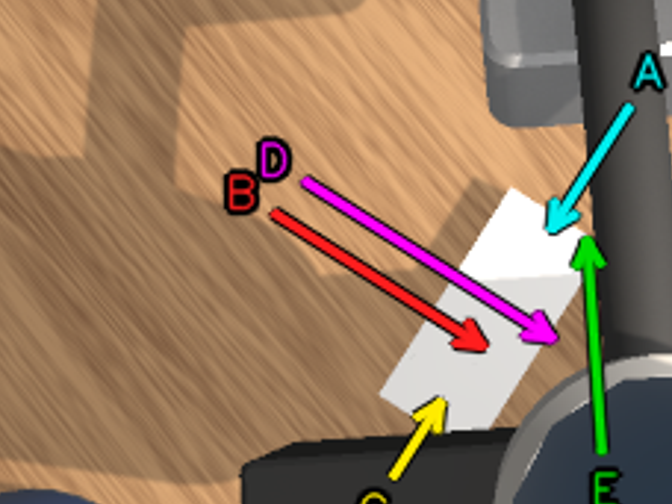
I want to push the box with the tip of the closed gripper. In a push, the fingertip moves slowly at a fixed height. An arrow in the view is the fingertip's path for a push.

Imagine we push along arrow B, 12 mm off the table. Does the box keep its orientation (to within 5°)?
No.
